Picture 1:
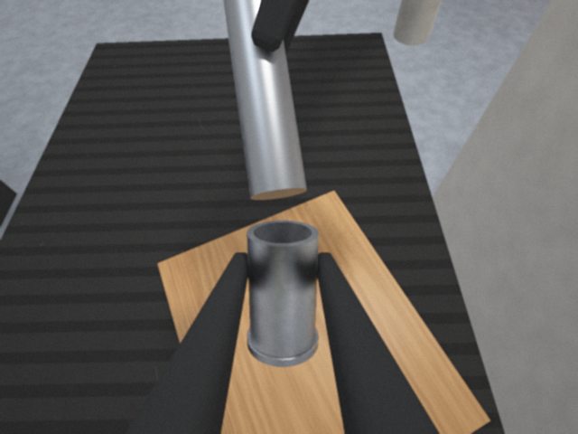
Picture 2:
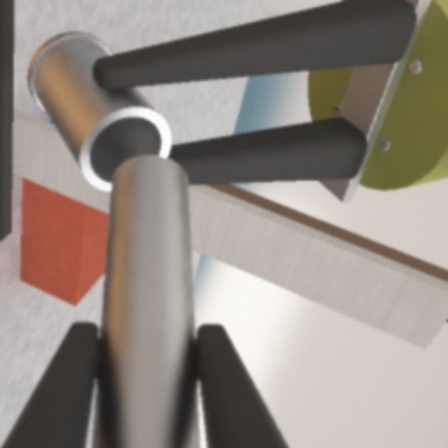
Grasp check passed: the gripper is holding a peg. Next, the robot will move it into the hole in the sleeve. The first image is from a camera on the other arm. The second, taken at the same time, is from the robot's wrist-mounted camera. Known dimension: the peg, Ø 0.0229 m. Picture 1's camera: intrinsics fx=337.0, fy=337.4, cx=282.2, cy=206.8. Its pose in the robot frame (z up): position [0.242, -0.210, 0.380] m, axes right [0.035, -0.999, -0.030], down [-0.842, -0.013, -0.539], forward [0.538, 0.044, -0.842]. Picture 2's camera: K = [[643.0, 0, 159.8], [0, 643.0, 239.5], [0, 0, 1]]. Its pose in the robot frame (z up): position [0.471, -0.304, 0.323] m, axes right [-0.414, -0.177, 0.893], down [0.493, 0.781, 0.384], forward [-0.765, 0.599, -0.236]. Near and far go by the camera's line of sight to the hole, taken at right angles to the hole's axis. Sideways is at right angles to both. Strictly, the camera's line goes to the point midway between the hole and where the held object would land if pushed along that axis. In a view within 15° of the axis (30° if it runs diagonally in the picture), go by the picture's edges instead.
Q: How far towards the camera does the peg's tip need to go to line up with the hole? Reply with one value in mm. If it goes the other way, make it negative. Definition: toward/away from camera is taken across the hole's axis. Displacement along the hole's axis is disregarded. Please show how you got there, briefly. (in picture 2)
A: Picture 2: tip at [150, 185], hole at [126, 151]
Picture 1: tip at [278, 194], hole at [282, 231]
Let g be the gap along the axis, d the offset away from picture 2's camera, and s the offset to the right in picture 2
s ≈ -0.2 mm
In picture 2 it looks 12.0 mm out along the axis: 0.63 g + 0.77 d = 12.0
In picture 1 it looks 15.1 mm out along the axis: 0.93 g - 0.21 d - 0.29 s = 15.1
Solving: g = 16.6 mm, d = 2.0 mm
Answer: +2.0
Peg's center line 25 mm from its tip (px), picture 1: [269, 134]
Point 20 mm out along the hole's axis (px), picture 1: [282, 185]
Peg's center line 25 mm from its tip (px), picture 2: [149, 247]
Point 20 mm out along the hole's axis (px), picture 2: [152, 187]
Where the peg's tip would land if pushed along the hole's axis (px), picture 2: [128, 155]
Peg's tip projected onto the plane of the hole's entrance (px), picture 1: [278, 232]
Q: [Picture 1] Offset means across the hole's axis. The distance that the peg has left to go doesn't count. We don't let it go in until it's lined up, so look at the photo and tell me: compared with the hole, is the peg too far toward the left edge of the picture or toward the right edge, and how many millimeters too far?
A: Toward the left edge, 1.6 mm
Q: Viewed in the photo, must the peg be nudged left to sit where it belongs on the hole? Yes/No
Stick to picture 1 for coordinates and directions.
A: No
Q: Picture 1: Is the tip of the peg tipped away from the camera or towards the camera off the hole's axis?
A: Towards
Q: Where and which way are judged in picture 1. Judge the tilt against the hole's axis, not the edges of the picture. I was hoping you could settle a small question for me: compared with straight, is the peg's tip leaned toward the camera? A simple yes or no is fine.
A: Yes
